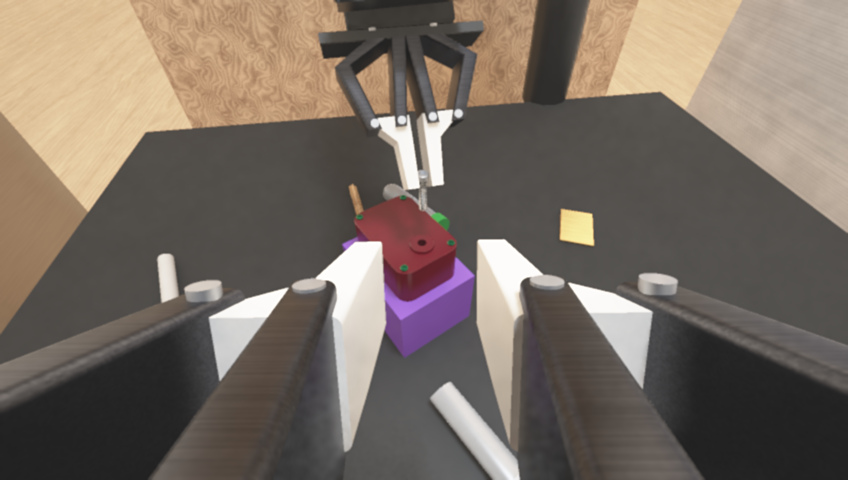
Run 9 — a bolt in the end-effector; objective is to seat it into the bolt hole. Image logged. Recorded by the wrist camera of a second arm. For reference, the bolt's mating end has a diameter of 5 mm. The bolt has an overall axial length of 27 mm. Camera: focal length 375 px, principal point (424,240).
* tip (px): (423,208)
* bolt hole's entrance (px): (421,242)
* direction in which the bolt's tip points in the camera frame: [0.01, 0.69, 0.72]
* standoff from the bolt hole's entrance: 24.3 mm
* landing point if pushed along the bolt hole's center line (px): (423,235)
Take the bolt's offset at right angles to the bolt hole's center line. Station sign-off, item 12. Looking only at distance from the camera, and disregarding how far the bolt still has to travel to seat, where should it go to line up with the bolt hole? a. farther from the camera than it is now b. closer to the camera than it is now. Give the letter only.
b
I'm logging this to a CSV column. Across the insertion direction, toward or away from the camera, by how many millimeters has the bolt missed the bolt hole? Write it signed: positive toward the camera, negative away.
-7.3
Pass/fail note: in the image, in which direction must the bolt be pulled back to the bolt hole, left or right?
Left
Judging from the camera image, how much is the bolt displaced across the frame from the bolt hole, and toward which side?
1.1 mm toward the right
